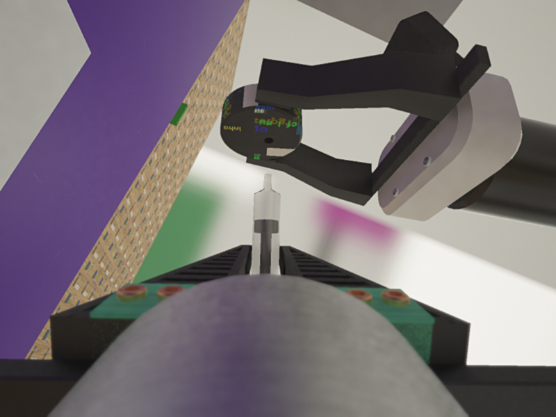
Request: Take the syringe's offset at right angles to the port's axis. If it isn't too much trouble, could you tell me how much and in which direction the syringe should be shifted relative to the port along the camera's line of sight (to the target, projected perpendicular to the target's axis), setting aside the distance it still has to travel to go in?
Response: 2.9 mm toward the camera

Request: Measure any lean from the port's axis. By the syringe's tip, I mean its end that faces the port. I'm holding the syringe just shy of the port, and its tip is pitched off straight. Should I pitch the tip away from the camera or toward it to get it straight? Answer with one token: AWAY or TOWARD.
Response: AWAY
